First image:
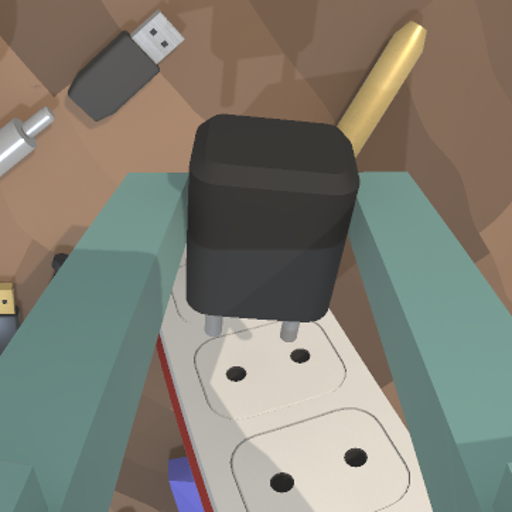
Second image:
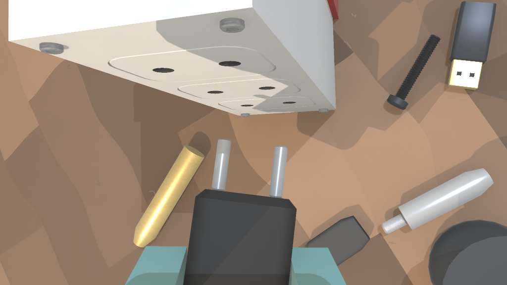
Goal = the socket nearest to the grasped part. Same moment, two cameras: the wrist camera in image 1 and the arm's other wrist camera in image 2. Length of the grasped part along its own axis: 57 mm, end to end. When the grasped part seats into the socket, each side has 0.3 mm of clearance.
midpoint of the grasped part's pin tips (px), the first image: (250, 334)
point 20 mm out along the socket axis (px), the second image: (242, 147)

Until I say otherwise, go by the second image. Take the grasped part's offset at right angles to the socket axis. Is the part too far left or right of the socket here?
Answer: right
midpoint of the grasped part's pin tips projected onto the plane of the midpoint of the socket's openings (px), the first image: (255, 380)
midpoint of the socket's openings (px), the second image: (240, 90)
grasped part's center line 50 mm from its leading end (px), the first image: (272, 174)
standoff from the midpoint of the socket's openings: 19 mm

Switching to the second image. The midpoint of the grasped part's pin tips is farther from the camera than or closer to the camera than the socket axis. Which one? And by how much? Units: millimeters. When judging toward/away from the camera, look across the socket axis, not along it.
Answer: closer, 5 mm
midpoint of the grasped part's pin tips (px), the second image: (253, 142)
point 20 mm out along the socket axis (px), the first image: (265, 315)
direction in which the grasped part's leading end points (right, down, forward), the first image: [-0.12, 0.85, 0.51]

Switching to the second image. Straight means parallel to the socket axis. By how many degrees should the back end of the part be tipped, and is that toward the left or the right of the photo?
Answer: 8°, toward the right.

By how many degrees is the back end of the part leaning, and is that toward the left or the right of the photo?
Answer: 8°, toward the left.
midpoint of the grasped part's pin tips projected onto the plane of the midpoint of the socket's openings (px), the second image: (251, 87)

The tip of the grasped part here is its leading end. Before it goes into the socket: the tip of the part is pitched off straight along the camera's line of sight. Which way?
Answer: Away from the lens

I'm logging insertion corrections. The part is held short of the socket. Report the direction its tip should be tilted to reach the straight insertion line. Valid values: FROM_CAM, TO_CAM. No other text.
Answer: TO_CAM
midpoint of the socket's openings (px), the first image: (268, 364)

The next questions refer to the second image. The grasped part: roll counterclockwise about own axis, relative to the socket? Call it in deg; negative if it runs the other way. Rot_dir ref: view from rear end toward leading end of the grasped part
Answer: -19

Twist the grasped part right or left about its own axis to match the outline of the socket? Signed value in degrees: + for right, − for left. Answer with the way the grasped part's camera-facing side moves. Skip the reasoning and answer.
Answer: -19

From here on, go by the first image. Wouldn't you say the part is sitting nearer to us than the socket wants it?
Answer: Yes

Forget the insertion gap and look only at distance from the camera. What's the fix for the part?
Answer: Move it away from the camera.

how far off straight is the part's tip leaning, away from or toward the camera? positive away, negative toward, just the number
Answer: +5°

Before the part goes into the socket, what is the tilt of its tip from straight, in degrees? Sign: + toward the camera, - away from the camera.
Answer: -5°
